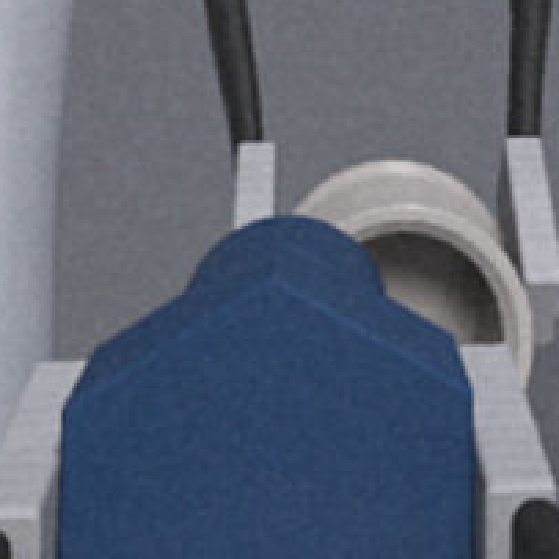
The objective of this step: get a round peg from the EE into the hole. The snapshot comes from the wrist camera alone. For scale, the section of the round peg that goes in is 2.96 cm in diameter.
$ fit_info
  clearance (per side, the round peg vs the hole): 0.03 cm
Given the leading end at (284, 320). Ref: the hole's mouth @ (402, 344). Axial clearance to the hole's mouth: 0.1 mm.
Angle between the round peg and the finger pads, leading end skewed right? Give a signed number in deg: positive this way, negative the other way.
0
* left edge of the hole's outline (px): (296, 359)
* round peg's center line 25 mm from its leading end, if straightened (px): (280, 378)
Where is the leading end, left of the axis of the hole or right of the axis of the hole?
left
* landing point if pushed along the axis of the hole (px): (284, 320)
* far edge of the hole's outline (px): (412, 457)
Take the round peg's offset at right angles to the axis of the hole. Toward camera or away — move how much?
5.5 mm away from the camera.
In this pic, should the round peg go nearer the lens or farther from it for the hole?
Farther
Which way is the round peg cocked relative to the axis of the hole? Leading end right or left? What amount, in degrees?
0°
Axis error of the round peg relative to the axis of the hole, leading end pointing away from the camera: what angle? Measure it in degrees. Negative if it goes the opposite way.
0
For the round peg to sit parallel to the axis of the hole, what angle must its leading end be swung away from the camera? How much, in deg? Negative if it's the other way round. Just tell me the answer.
0
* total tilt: 0°
